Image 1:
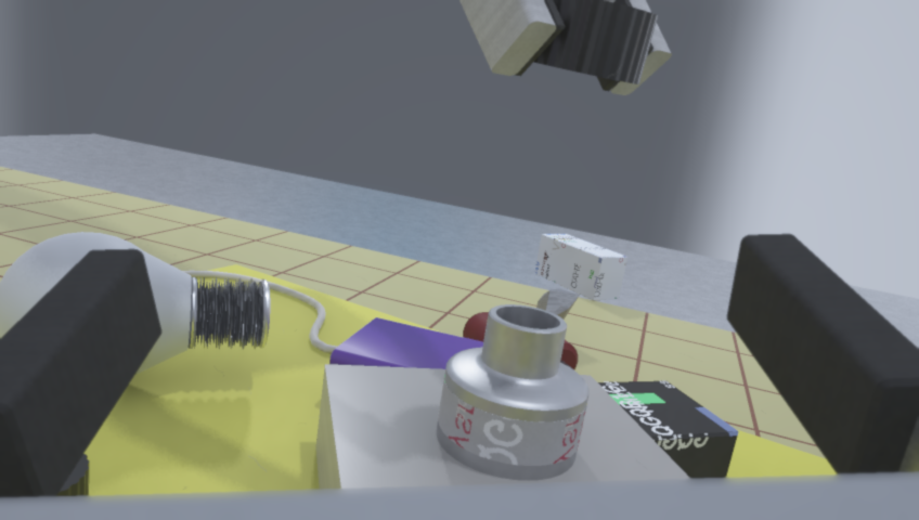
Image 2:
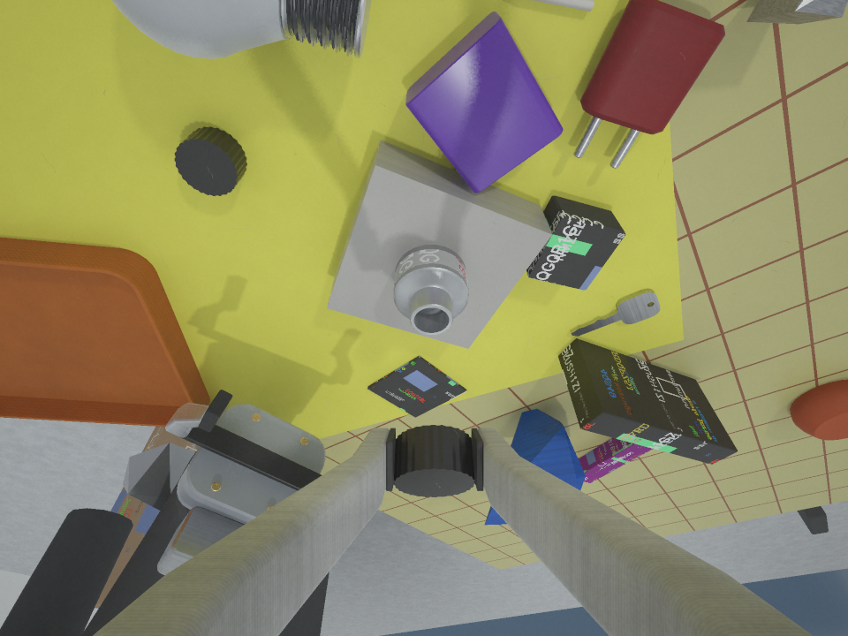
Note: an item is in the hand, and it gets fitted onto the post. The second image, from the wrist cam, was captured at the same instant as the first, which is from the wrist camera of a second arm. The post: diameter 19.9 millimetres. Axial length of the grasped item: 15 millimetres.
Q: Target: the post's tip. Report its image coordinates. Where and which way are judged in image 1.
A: (528, 317)
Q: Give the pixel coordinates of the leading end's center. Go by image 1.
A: (579, 71)
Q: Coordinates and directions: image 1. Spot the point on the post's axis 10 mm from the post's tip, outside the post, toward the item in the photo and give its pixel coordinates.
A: (534, 279)
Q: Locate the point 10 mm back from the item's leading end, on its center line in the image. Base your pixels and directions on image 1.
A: (590, 26)
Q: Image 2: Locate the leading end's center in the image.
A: (433, 442)
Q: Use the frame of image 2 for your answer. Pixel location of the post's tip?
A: (431, 320)
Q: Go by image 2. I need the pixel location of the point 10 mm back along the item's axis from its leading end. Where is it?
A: (434, 469)
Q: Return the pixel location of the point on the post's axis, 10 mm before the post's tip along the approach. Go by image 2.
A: (431, 336)
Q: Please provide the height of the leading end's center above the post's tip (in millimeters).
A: 60.4 mm
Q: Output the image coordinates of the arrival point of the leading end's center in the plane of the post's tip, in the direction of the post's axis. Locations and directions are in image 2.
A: (431, 323)
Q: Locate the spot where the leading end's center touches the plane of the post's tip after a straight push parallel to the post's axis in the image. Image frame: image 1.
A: (533, 320)
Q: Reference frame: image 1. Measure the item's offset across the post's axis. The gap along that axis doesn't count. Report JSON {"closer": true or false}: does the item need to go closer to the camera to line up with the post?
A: {"closer": false}
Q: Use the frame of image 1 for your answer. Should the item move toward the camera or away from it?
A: away
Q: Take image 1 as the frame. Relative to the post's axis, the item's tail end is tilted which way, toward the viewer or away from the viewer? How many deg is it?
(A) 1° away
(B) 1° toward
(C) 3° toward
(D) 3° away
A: C
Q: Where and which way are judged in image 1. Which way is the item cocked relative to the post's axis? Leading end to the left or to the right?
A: Left
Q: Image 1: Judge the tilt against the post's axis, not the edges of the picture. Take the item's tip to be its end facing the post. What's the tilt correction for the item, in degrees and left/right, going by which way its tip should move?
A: 4° right
